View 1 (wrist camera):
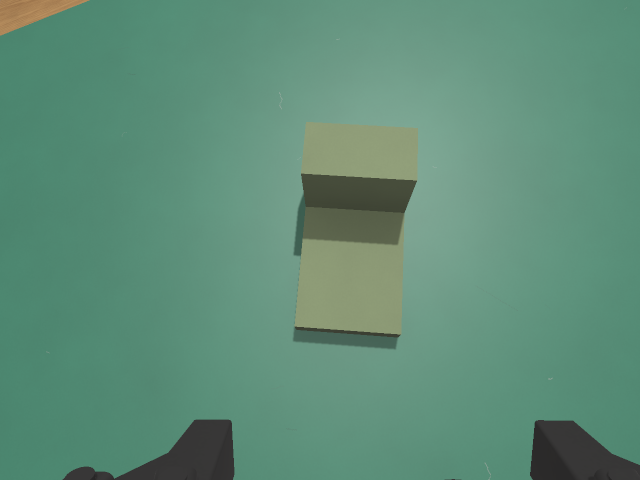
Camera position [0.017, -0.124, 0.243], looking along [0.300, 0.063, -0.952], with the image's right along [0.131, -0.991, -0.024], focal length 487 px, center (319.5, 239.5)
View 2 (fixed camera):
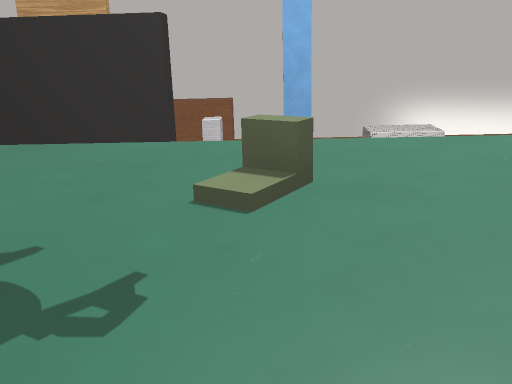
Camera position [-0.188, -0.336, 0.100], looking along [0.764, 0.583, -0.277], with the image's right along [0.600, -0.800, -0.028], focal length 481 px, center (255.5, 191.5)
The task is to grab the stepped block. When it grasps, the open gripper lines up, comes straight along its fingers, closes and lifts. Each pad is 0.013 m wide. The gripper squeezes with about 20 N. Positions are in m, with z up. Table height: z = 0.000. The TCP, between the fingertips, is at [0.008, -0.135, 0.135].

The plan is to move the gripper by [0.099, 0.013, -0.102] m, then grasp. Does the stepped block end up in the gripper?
Yes.

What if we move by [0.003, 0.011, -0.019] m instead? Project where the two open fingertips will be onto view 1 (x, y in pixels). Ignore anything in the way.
[205, 418] and [453, 419]

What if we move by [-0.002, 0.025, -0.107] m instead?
[222, 419] and [368, 419]
